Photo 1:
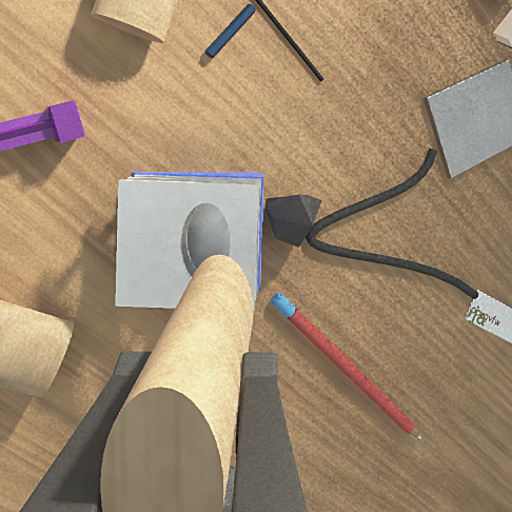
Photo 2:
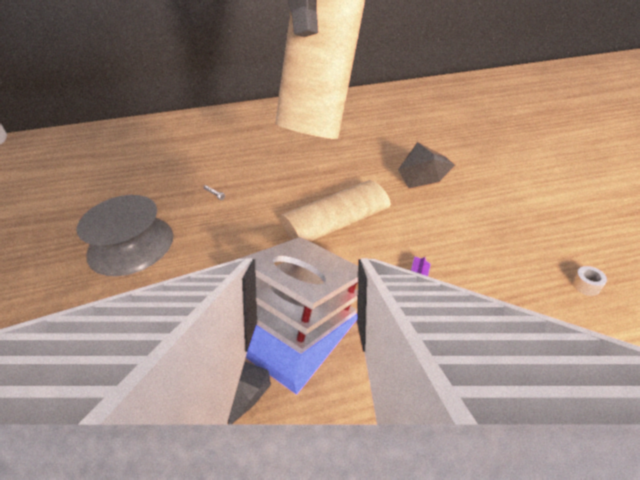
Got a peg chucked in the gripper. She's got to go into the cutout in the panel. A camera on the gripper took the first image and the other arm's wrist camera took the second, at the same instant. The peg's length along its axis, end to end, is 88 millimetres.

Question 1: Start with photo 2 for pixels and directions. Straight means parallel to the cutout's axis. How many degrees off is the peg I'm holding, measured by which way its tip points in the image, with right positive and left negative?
2°
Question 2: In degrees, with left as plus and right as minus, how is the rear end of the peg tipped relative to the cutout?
+2°
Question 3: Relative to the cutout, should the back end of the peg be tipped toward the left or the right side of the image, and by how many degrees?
Toward the right side, 2 degrees
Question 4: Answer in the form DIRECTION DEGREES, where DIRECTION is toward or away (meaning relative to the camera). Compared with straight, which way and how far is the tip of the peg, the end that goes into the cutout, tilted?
toward 2
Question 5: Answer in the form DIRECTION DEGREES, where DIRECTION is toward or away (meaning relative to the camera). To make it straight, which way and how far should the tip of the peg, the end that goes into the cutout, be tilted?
away 2
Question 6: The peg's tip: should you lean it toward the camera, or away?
away
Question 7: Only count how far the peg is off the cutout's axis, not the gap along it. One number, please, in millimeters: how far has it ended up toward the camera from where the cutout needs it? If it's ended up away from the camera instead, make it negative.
+10 mm
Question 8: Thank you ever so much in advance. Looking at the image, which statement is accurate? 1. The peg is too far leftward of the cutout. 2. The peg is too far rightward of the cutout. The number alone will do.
1
